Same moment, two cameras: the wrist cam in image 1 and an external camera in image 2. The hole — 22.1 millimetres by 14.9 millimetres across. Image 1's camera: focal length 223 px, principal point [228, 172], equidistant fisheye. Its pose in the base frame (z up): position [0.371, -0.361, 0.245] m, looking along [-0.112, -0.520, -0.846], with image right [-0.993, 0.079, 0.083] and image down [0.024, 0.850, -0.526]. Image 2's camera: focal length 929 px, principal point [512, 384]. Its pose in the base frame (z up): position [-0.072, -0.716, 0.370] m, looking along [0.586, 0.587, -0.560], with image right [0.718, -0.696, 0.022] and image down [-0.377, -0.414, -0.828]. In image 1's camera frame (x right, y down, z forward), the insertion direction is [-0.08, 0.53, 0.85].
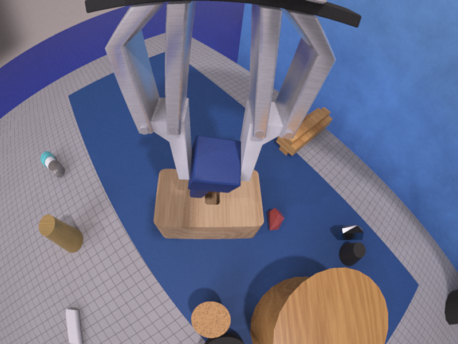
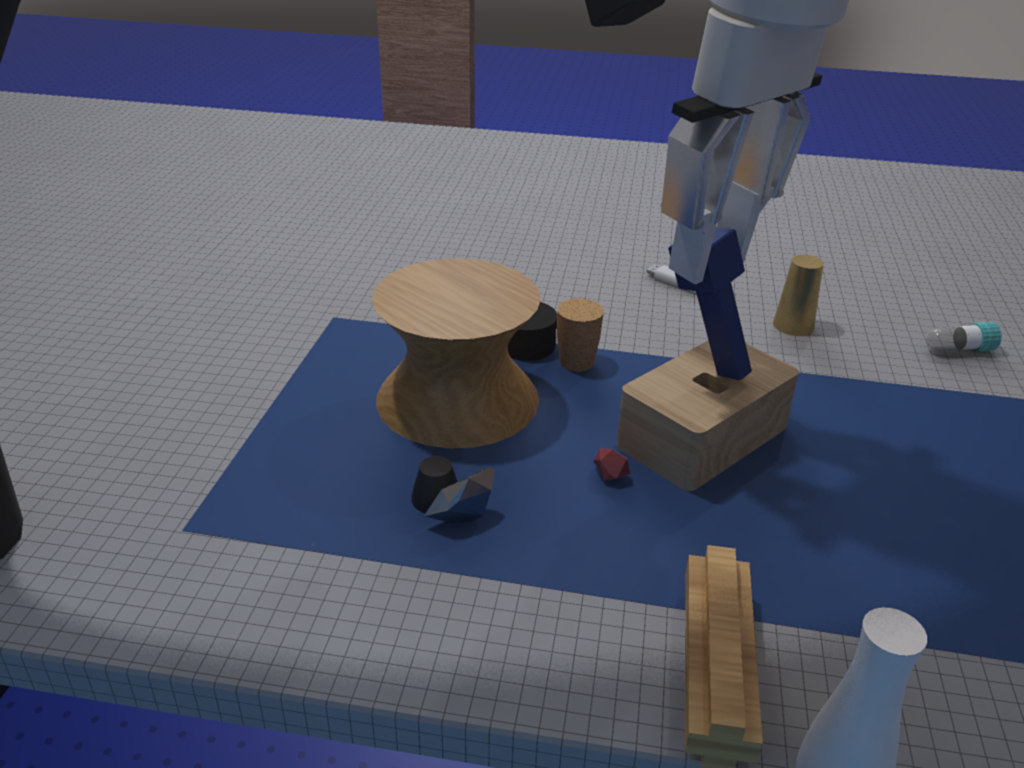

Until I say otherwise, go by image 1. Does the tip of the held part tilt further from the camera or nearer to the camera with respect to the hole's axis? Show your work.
Tip at [196, 187]
50 mm back along its center line: [205, 176]
If it were straight, that would be at [194, 158]
The difference has a component of 16.0 px nearer to the camera
At about 1.06 px/mm, that's 16.0 / 1.06 = 15.1 mm
Its upper end leans asin(15.1 / 50) = 18° that way, so its tip points further from the camera
So: further
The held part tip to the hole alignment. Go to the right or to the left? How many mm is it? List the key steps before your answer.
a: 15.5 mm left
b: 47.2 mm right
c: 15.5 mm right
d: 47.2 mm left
Tip at [196, 187], hole at [212, 194]
Gap along the axis ≈ 4.1 mm
Pushed straight in, it lands at [196, 189]
Its miss has a component of 15.3 px to the left
Scale that way ≈ 0.99 px/mm
Offset = 15.3 / 0.99 = 15.5 mm
So: c
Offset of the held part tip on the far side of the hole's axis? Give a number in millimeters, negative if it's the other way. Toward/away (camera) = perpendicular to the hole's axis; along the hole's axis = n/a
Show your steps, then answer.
Image 1: tip at [196, 187], hole at [212, 194]
Image 2: tip at [734, 372], hole at [711, 382]
Let g be the gap along the axis, d the offset away from image 1's camera, and s the offset to the right in image 1
s ≈ -15.4 mm
In image 1 it looks 6.2 mm out along the axis: 0.44 g + 0.9 d + 0.07 s = 6.2
In image 2 it looks 8.9 mm out along the axis: 0.84 g - 0.28 d - 0.47 s = 8.9
Solving: g = 4.0 mm, d = 6.1 mm
So: 6.1
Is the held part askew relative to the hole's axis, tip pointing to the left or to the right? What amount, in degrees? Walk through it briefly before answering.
Tip at [196, 187]
50 mm back along its center line: [205, 176]
If it were straight, that would be at [194, 158]
The difference has a component of 11.0 px to the right
At about 1.26 px/mm, that's 11.0 / 1.26 = 8.7 mm
Its upper end leans asin(8.7 / 50) = 10° that way, so its tip points to the left
So: left, 10 degrees
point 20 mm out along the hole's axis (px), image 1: [212, 185]
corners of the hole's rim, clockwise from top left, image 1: [205, 184], [219, 184], [220, 204], [204, 204]
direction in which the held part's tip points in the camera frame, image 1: [-0.27, 0.24, 0.93]
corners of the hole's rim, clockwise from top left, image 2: [690, 379], [704, 371], [732, 386], [718, 394]
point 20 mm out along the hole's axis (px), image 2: [715, 356]
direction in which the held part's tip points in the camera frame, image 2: [0.31, 0.84, 0.45]
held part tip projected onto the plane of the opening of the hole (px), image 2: [733, 377]
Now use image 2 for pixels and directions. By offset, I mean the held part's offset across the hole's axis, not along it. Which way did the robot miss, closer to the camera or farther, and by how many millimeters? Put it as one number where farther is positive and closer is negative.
+10.3 mm
